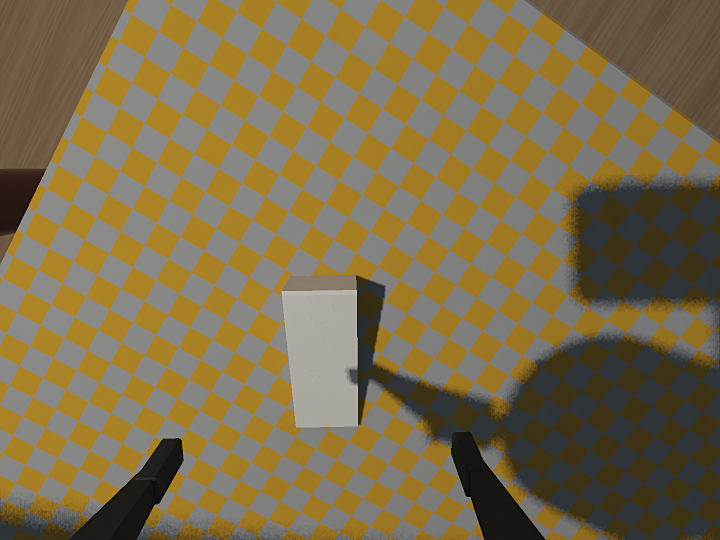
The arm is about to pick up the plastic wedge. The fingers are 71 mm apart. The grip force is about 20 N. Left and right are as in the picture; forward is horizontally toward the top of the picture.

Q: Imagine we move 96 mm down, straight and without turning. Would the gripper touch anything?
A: No

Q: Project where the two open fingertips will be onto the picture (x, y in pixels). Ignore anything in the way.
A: (254, 328) and (408, 325)

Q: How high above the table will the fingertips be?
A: 15 mm

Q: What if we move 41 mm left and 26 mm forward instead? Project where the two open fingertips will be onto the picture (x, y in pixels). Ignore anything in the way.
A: (13, 360) and (296, 354)

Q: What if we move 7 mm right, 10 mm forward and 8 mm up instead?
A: (197, 431) and (487, 424)

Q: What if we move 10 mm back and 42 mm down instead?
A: (226, 405) and (425, 401)

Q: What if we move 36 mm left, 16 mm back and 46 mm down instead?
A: (131, 417) and (326, 413)

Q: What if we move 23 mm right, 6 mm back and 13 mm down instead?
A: (280, 441) and (519, 436)

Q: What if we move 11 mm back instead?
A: (186, 487) and (449, 480)
